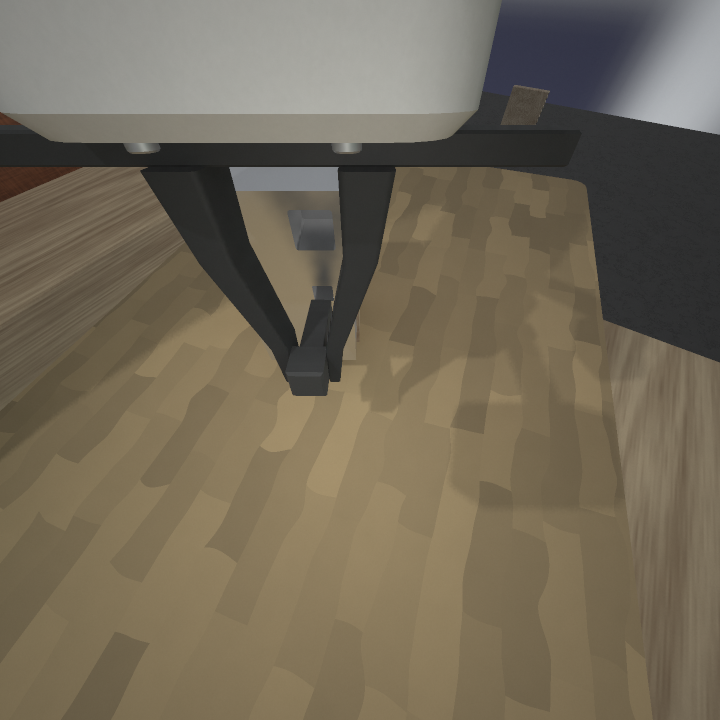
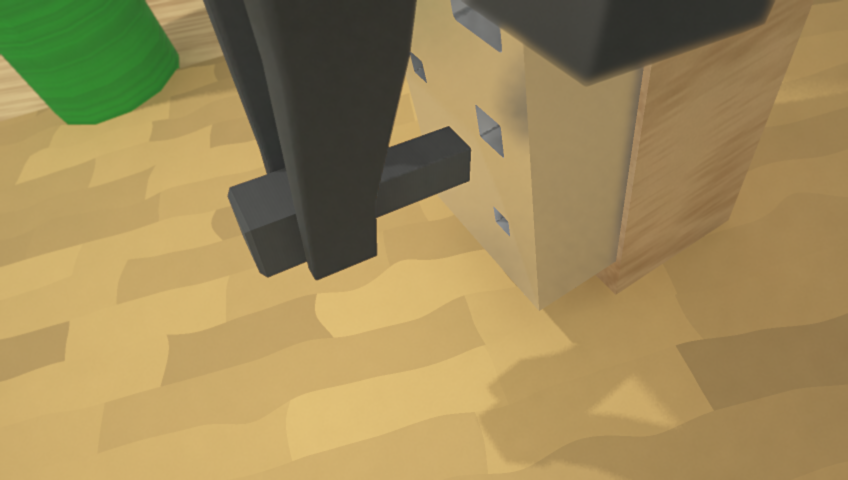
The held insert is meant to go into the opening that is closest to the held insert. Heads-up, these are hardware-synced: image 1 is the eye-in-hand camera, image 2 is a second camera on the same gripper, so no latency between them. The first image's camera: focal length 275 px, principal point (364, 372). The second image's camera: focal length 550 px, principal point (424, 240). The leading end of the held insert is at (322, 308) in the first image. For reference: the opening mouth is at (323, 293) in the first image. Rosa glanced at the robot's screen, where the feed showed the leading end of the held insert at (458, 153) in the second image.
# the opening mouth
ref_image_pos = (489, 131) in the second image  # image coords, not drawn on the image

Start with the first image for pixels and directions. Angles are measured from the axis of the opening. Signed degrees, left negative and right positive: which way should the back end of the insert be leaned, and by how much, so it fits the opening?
+3°
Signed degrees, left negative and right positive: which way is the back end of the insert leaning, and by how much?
-3°
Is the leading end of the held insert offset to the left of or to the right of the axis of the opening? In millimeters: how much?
right, 0.1 mm
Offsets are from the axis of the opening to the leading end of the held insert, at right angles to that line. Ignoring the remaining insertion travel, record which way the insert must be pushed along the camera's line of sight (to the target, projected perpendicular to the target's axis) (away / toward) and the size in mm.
Toward, 1.4 mm
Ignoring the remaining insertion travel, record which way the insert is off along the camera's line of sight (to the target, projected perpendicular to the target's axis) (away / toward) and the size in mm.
Away, 1.4 mm
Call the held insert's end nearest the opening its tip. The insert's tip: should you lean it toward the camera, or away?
toward
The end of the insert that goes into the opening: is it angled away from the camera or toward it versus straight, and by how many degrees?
Away from the camera, 11°
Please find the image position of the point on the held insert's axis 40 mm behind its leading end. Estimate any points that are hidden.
(309, 372)
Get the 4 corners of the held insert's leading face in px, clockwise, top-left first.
(310, 299), (331, 299), (332, 316), (313, 316)
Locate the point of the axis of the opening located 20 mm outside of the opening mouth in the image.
(319, 326)
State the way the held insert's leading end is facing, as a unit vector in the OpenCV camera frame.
[0.01, -0.74, 0.67]
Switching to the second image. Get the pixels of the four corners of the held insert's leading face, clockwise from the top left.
(448, 124), (471, 148), (469, 182), (447, 158)
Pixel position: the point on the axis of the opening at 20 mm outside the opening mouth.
(409, 177)
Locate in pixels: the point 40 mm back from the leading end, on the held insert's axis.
(277, 222)
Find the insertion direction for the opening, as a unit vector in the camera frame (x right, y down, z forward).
[0.85, -0.50, 0.17]
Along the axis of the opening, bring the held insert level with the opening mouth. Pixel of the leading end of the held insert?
(489, 136)
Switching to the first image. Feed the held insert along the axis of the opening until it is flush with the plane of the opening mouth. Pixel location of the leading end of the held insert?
(323, 295)
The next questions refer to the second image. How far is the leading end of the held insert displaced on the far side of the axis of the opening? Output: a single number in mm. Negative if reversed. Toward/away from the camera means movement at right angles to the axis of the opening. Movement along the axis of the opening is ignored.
1.1
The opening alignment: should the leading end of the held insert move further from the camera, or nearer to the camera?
nearer
